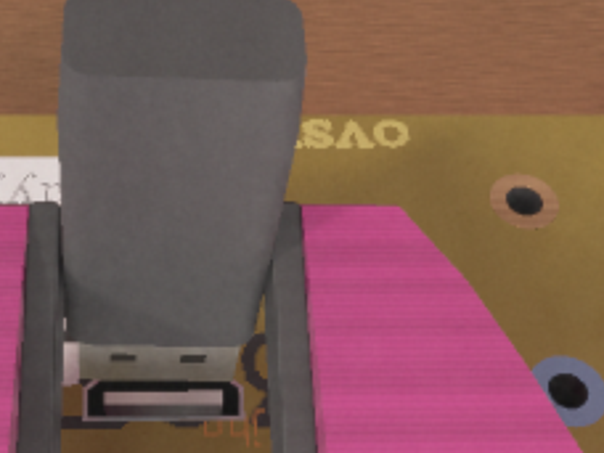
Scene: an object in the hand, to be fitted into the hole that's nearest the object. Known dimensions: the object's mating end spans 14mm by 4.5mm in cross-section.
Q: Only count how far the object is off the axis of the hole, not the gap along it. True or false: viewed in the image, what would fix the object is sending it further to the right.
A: True
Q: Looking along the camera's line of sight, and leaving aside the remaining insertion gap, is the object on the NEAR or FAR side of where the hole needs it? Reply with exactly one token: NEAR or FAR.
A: FAR
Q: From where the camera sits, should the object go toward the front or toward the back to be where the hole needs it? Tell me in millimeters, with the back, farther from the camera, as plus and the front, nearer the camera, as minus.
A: -1 mm
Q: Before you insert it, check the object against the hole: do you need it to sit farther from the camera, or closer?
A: Closer
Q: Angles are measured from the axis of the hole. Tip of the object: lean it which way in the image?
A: Right
